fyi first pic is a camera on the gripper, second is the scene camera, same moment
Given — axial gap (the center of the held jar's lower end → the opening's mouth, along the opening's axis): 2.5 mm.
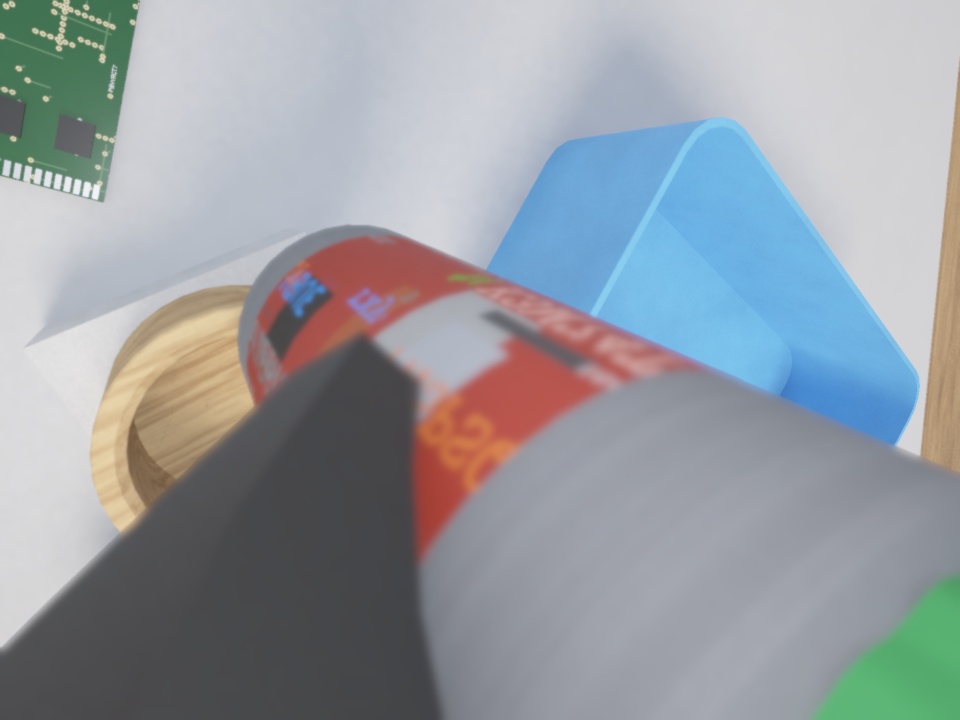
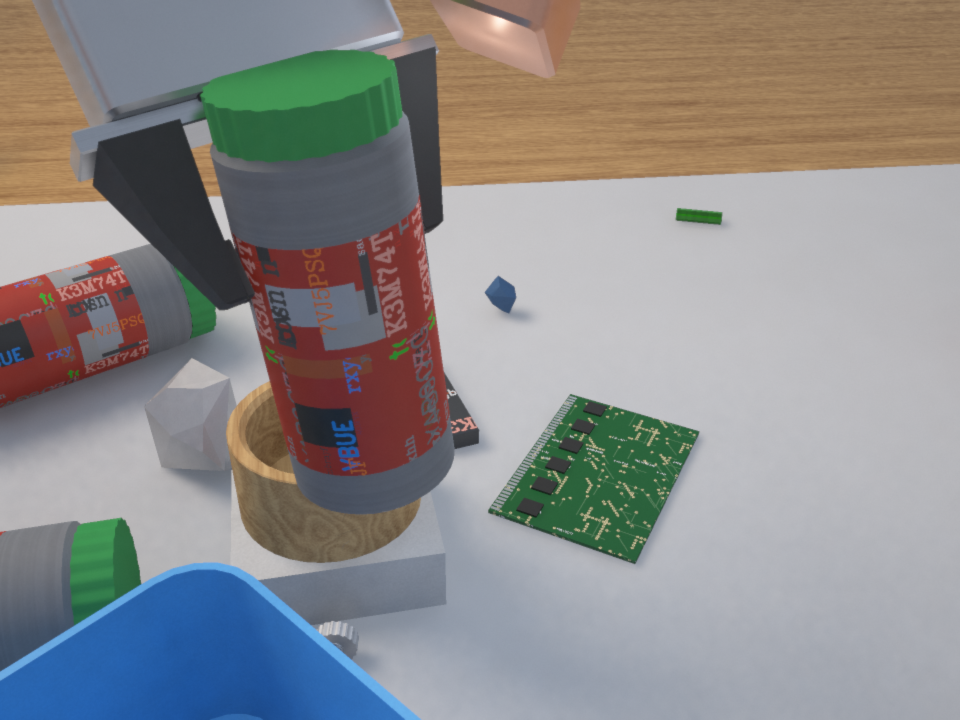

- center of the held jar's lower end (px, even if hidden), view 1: (355, 334)
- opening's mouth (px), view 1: (262, 446)
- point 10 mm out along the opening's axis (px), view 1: (270, 464)
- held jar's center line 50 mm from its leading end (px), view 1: (451, 433)
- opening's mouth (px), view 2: (323, 420)
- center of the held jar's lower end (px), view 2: (375, 464)
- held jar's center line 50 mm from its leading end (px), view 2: (348, 327)
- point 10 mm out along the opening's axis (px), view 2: (320, 396)
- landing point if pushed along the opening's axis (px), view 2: (376, 470)
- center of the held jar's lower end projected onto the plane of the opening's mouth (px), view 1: (351, 332)
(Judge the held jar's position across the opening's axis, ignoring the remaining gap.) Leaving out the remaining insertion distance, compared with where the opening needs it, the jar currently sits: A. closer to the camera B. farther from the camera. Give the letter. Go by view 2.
A
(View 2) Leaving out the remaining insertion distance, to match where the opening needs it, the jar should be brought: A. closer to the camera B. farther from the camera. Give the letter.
B
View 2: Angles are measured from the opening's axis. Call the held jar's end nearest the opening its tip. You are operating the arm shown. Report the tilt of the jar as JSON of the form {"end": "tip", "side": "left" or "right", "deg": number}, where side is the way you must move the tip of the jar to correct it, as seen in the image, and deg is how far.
{"end": "tip", "side": "left", "deg": 5.5}
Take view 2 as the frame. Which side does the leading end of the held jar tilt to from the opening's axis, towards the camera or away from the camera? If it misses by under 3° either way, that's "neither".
neither
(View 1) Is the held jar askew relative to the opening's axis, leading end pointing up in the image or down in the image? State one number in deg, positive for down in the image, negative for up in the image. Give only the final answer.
-5.9
